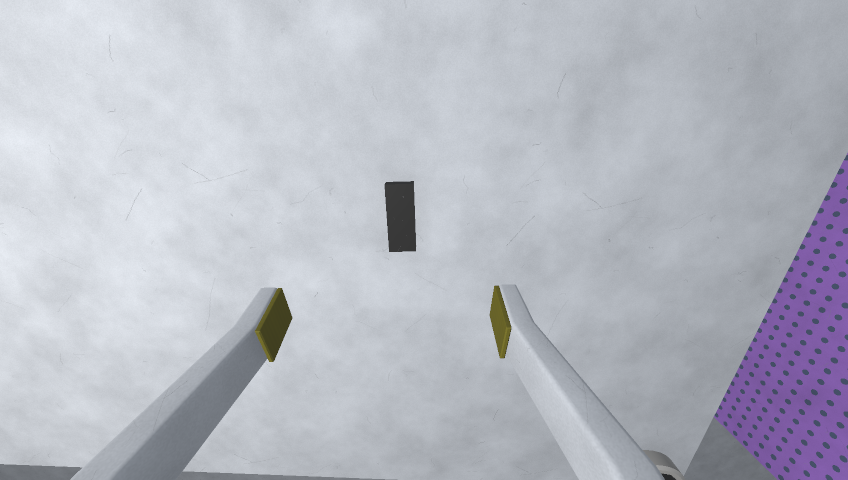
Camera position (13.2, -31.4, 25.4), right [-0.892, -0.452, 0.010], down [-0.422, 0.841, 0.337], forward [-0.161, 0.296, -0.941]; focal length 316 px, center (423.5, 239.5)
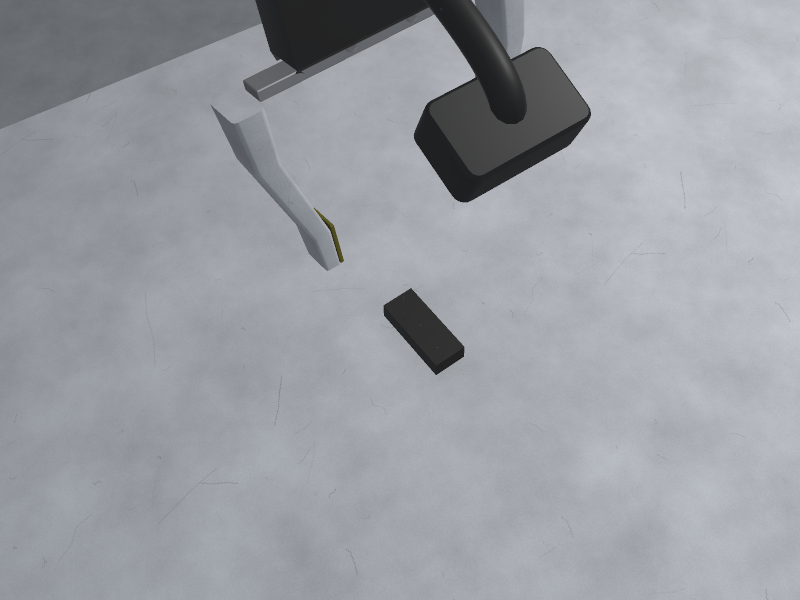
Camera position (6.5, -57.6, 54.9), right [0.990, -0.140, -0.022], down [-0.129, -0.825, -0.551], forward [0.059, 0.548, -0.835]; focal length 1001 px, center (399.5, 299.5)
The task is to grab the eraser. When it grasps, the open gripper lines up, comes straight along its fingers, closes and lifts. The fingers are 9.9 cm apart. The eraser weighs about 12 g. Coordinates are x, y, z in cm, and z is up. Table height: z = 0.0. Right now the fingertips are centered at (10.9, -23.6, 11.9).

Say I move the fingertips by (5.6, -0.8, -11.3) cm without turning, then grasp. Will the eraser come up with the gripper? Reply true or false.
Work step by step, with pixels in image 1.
Open fingertips: (279, 192) and (405, 190)
Their height above the table: 0.6 cm
Way in: a finger hits the eraser at (414, 206).
Answer: false
